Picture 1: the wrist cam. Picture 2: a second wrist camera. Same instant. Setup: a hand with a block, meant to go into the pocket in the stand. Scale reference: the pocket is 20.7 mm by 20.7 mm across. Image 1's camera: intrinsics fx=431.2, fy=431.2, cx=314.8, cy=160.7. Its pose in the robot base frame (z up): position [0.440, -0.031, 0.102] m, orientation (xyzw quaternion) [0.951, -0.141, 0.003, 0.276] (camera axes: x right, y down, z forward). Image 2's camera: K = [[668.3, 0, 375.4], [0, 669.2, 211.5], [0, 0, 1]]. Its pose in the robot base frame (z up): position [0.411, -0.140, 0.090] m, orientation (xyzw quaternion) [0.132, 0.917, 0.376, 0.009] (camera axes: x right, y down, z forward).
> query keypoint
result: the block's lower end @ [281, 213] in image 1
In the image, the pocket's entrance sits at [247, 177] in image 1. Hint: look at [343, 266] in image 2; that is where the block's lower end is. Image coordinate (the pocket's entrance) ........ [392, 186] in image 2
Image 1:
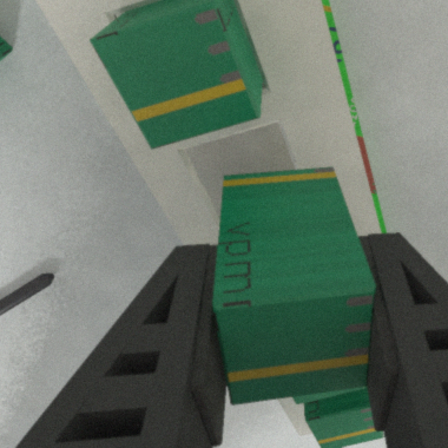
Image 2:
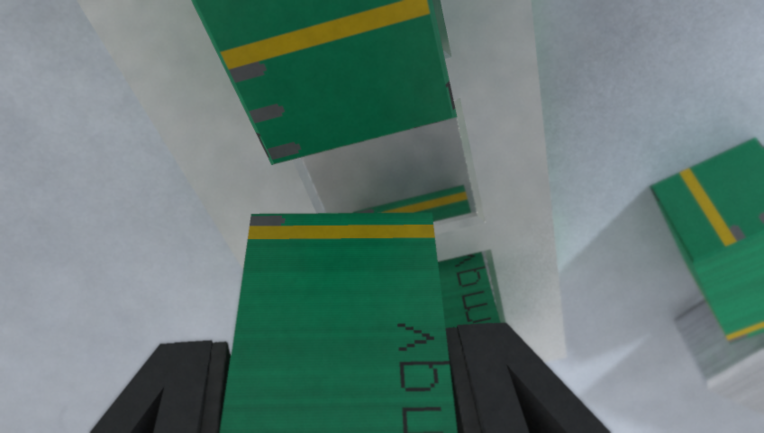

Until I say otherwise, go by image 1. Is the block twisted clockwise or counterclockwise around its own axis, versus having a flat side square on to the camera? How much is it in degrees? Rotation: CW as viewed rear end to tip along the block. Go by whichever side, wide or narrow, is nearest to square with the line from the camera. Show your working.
Across its tip, its midline runs from [232, 218] to [329, 209]
Square to the camera, that would run from [232, 220] to [329, 207]
So it's rolled about 3° clockwise
Answer: 3 degrees clockwise
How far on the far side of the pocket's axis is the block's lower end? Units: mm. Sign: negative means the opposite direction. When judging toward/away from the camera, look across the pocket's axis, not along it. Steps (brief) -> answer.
Image 1: tip at [281, 213], pocket at [247, 177]
Image 2: tip at [343, 266], pocket at [392, 186]
Let g be the gap along the axis, d the offset away from image 1's camera, and s the offset to the right in image 1
s ≈ 7.2 mm
In image 1 it looks 6.4 mm out along the axis: 0.56 g + 0.83 d - 0.06 s = 6.4
In image 2 it looks 8.7 mm out along the axis: 0.67 g - 0.72 d - 0.17 s = 8.7
Solving: g = 13.7 mm, d = -1.0 mm
Answer: -1.0
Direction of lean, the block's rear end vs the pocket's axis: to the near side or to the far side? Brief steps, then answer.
Tip at [281, 213]
30 mm back along its center line: [298, 348]
If it were straight, that would be at [285, 355]
The difference has a component of 6.8 px to the near side
At about 4.73 px/mm, that's 6.8 / 4.73 = 1.4 mm
Its rear end leans asin(1.4 / 30) = 3° that way, so its tip points to the far side
Answer: near side
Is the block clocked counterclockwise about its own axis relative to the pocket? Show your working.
Across its tip, its midline runs from [232, 218] to [329, 209]
Matched to the pocket, that would run from [235, 228] to [328, 199]
So it's rolled about 15° clockwise
Answer: no
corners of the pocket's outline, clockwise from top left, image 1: [182, 151], [278, 123], [306, 201], [220, 224]
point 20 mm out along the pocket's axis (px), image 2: [410, 303]
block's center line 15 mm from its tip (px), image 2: [342, 378]
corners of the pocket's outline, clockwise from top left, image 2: [293, 147], [454, 105], [478, 219], [340, 252]
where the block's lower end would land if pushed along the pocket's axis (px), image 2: [339, 190]
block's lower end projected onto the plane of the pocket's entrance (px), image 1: [280, 174]
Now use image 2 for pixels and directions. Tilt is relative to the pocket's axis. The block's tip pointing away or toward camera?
toward
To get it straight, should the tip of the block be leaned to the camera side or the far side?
Lean it 2° to the far side.
